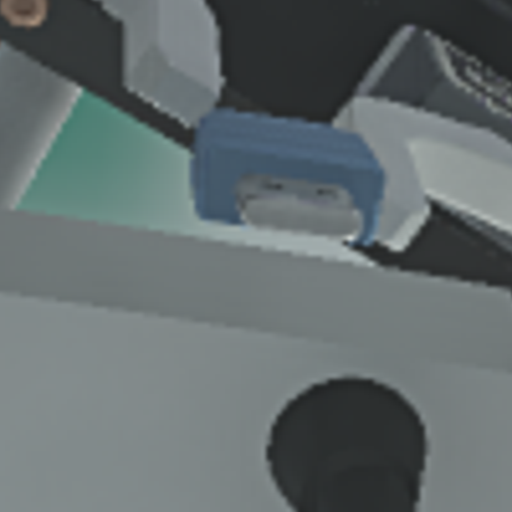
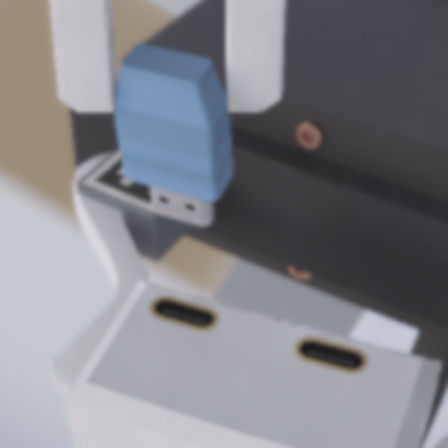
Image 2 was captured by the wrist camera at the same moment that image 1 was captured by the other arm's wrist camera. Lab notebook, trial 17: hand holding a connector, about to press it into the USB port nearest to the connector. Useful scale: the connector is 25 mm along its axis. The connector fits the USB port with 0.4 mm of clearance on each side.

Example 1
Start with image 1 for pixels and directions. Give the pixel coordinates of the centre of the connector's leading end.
[301, 218]
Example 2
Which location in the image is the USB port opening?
[320, 337]
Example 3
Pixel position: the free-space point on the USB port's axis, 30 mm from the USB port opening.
[283, 186]
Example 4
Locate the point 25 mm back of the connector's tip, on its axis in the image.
[271, 144]
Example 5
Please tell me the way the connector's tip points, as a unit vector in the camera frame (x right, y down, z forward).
[0.05, 0.44, -0.90]
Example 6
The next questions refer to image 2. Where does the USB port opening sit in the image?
[184, 313]
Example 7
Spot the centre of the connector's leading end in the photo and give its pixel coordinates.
[183, 214]
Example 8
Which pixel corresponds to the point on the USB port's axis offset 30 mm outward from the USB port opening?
[173, 148]
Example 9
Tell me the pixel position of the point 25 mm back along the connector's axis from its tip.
[166, 63]
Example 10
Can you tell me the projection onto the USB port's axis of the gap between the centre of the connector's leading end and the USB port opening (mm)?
17.8 mm
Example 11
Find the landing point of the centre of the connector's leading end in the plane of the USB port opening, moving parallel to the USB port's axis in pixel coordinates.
[188, 305]
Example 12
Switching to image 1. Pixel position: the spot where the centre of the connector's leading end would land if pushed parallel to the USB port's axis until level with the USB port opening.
[325, 313]
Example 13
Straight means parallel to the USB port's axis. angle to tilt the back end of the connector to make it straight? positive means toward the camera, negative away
+4°
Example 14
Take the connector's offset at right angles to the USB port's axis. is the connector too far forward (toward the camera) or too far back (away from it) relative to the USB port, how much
too far forward, 1.4 mm
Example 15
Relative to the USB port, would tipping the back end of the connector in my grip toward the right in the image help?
Yes
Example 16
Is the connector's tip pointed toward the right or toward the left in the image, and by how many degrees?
Toward the right, 2°
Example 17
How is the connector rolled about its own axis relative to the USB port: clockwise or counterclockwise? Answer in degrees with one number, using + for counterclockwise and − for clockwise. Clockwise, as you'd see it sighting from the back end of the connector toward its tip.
-1
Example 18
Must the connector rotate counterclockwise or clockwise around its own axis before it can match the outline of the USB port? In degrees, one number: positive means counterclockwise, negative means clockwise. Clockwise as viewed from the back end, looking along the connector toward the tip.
1
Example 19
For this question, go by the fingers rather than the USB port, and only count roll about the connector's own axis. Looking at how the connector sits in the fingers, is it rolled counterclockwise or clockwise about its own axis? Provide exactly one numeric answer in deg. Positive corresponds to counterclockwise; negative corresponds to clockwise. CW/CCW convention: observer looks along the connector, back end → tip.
-24
